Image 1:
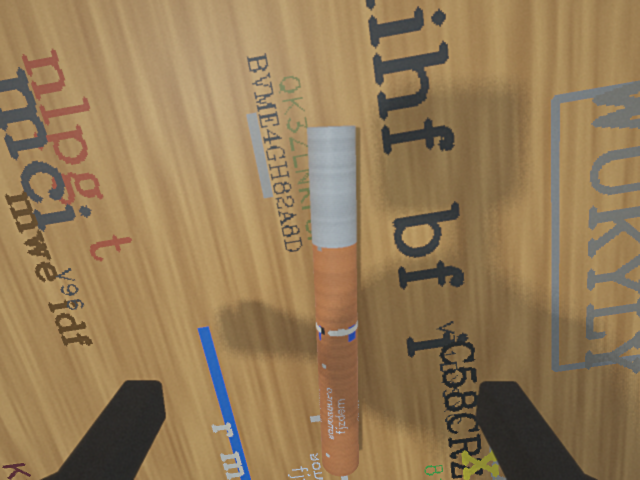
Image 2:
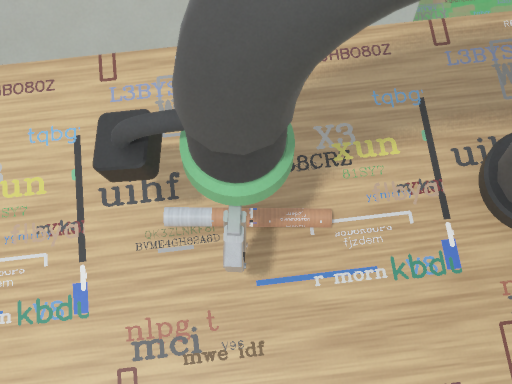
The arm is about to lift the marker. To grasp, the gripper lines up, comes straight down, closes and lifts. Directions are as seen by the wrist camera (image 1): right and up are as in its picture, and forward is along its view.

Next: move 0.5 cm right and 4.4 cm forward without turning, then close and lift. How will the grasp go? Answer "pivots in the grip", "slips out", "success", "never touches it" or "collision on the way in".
never touches it
